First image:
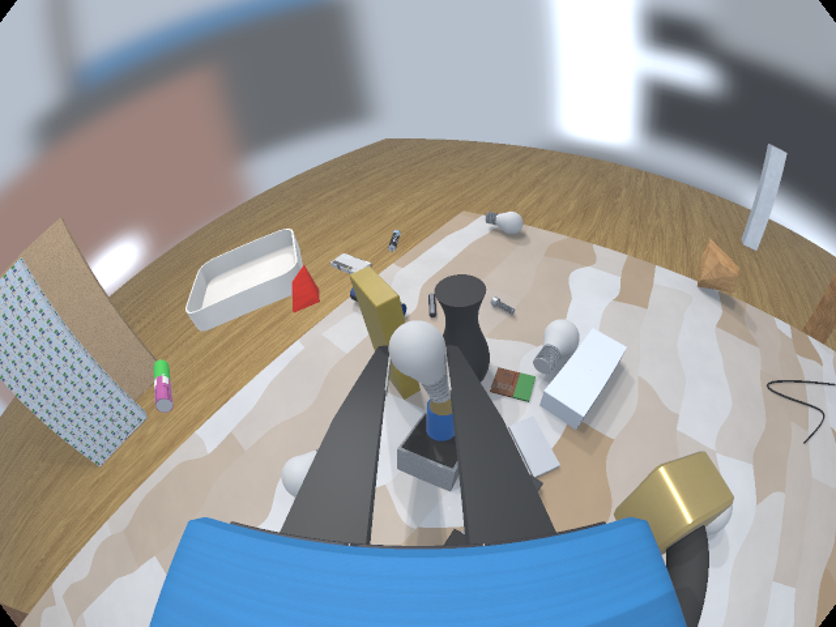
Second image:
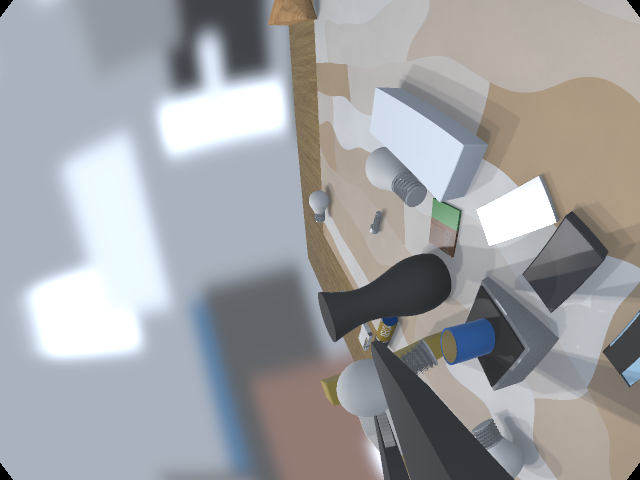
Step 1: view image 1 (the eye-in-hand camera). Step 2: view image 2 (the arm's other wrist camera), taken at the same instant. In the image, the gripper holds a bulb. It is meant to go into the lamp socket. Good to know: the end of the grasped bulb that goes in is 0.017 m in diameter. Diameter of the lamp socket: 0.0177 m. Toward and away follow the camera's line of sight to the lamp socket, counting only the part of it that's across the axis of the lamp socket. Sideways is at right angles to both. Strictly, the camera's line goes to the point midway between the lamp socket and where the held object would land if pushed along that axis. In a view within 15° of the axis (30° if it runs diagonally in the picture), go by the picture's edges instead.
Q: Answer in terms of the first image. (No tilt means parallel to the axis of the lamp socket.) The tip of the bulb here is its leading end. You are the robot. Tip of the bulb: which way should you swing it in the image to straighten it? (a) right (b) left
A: b

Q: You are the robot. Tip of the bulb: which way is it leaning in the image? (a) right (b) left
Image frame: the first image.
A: a

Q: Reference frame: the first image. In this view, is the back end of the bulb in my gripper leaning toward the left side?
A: Yes
